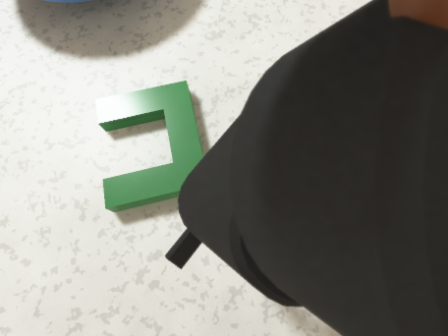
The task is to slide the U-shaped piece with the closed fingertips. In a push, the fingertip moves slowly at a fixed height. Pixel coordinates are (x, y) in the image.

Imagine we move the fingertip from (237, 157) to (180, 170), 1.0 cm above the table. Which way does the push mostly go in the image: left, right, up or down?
left

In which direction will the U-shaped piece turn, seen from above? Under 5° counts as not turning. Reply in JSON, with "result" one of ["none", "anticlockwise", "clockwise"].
{"result": "clockwise"}
